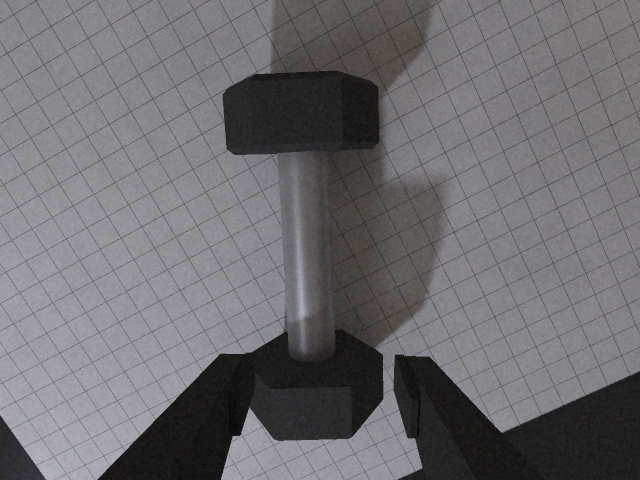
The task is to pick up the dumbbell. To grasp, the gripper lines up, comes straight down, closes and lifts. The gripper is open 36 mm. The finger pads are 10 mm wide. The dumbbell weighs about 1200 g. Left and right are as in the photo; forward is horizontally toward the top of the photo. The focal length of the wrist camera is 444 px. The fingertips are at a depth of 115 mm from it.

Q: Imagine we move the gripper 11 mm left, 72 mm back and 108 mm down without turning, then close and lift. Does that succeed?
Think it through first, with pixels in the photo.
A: Open fingertips: (270, 400) and (338, 401)
Their height above the table: 28 mm
Way in: a finger hits the dumbbell at (342, 432).
Answer: No
